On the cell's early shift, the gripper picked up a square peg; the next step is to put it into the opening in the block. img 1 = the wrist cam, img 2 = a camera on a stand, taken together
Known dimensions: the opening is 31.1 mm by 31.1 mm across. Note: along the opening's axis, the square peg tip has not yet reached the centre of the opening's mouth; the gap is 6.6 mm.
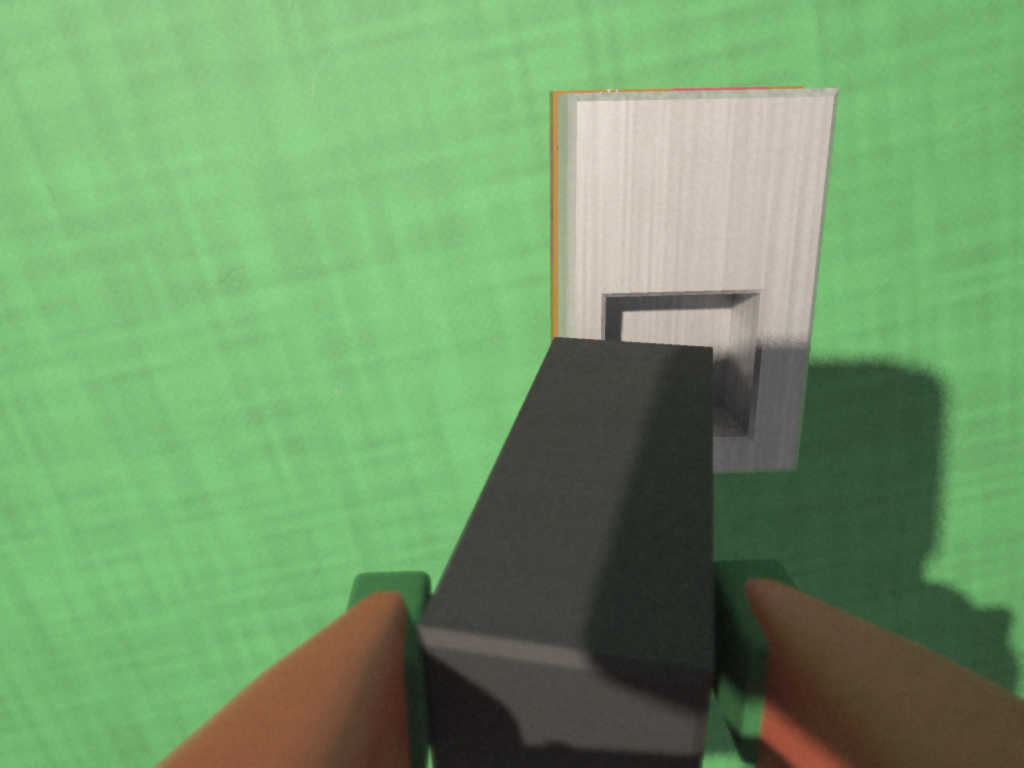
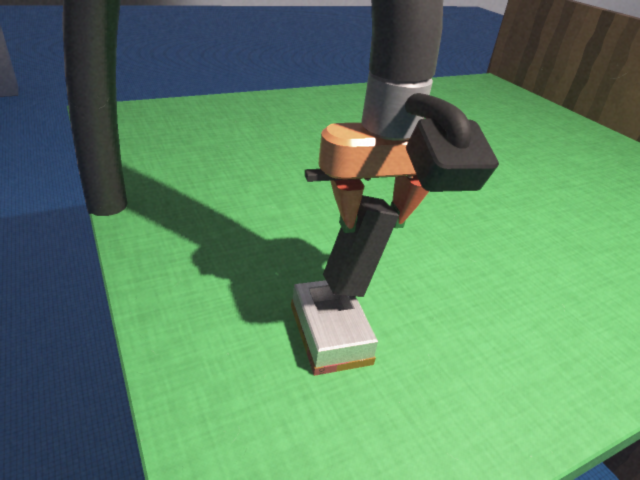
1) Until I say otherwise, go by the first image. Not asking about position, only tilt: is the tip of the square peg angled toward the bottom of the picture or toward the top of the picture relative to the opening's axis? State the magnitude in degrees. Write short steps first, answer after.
Tip at (629, 408)
50 mm back along its center line: (596, 568)
If it were straight, that would be at (694, 537)
The difference has a component of 36.9 px toward the bottom of the picture
At about 6.24 px/mm, that's 36.9 / 6.24 = 5.9 mm
Its back end leans asin(5.9 / 50) = 7° that way, so its tip points toward the top of the picture
=> 7° up

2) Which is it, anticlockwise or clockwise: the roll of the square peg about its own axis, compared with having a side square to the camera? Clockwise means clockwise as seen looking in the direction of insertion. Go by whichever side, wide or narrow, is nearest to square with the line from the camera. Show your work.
Across its tip, its midline runs from (561, 403) to (699, 414)
Square to the camera, that would run from (561, 394) to (698, 422)
So it's rolled about 8° anticlockwise
=> Anticlockwise

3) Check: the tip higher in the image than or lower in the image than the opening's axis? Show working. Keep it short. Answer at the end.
Tip at (629, 408), opening at (680, 370)
Gap along the axis ≈ 6.6 mm
Pushed straight in, it lands at (623, 397)
Its miss has a component of 26.0 px toward the bottom of the picture
Scale that way ≈ 4.6 px/mm
Offset = 26.0 / 4.6 = 5.7 mm
=> Lower

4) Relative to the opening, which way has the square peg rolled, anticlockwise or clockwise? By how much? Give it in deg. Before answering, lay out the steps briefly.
Across its tip, its midline runs from (561, 403) to (699, 414)
Matched to the opening, that would run from (561, 403) to (699, 414)
So it's rolled about 0°
=> 0°

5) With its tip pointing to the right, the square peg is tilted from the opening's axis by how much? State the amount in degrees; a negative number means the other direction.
+15

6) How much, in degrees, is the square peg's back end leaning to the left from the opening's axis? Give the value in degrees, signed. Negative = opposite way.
+15
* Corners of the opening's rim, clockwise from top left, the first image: (606, 298), (762, 294), (749, 438), (603, 442)
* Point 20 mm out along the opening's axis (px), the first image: (707, 404)
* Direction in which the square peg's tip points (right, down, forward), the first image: [0.22, -0.43, 0.88]
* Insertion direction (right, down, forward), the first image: [-0.04, -0.33, 0.94]
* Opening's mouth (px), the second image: (331, 297)
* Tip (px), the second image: (342, 286)
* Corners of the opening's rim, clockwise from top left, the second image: (309, 288), (342, 283), (353, 308), (318, 313)
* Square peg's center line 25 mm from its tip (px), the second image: (352, 262)
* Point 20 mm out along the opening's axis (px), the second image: (333, 280)
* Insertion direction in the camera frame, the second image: [-0.09, 0.80, 0.60]
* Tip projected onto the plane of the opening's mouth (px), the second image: (341, 292)

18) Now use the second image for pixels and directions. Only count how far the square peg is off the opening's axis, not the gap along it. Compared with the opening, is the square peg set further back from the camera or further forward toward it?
Further back
